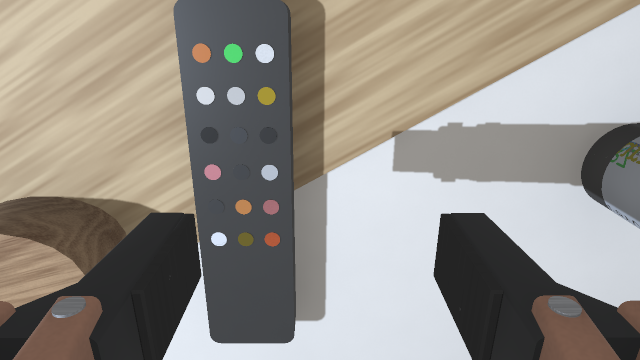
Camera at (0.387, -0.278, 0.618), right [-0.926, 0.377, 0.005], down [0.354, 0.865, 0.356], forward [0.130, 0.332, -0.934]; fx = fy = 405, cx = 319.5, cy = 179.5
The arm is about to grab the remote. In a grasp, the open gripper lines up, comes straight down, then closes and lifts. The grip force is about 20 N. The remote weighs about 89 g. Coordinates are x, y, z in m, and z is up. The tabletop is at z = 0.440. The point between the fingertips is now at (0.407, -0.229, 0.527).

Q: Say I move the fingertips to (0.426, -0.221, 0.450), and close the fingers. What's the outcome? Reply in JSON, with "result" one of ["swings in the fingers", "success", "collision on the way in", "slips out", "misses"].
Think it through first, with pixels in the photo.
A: Open fingertips: (217, 188) and (354, 188)
Their height above the table: 0.010 m
Way in: a finger hits the remote at (207, 175).
Answer: {"result": "collision on the way in"}
